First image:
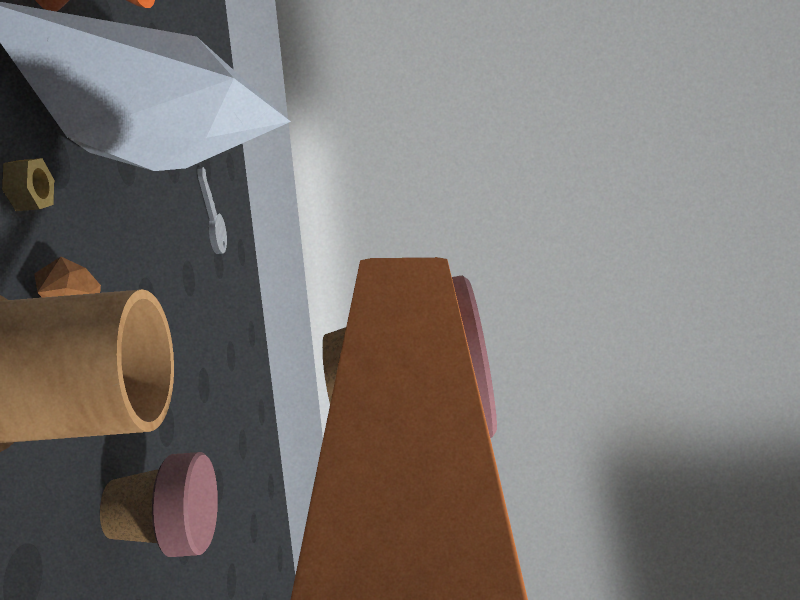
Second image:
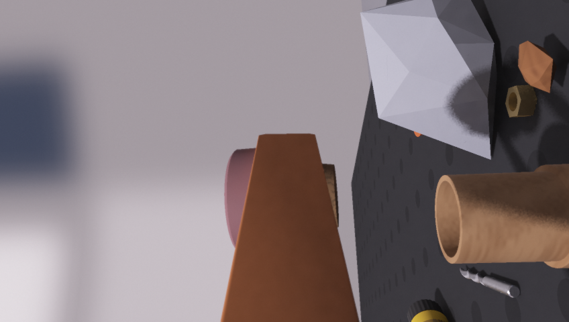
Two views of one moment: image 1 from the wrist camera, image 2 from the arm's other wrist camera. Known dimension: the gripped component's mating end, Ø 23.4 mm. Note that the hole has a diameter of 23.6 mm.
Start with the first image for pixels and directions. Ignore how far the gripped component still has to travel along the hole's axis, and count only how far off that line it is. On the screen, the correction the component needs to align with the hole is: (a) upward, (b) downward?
(a) upward

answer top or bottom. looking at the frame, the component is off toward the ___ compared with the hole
bottom

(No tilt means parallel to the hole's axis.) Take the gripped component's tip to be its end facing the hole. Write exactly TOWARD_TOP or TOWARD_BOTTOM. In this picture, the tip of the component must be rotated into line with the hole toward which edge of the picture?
TOWARD_TOP

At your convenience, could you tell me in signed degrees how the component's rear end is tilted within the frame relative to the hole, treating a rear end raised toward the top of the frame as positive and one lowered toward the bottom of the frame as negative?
+5.3°

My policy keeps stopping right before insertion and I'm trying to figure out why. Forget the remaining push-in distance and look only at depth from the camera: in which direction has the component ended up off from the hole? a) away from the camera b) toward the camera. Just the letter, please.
a
